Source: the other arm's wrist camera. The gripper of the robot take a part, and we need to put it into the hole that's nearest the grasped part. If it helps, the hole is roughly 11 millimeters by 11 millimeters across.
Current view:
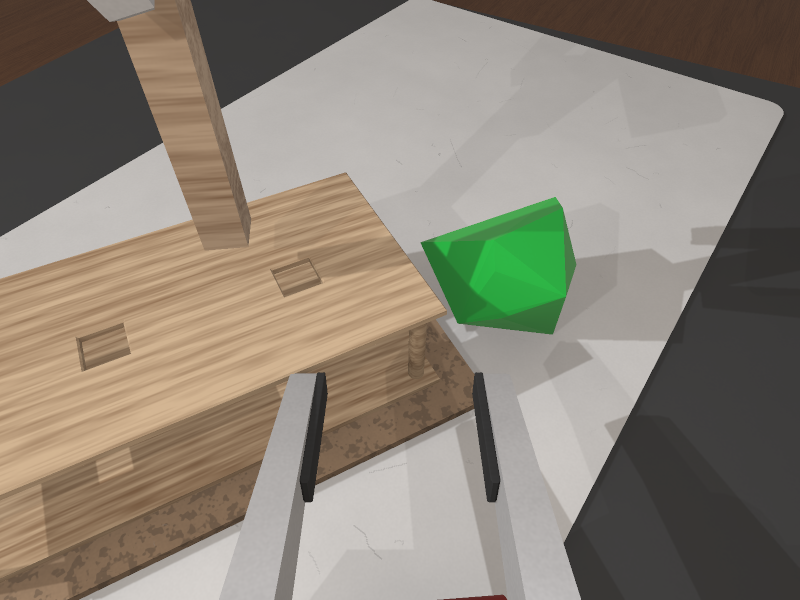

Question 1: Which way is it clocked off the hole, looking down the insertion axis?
Clockwise
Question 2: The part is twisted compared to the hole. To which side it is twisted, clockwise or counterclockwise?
Clockwise
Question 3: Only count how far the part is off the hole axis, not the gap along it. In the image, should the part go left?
No
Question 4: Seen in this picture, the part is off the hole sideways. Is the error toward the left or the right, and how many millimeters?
Toward the left, 14 mm
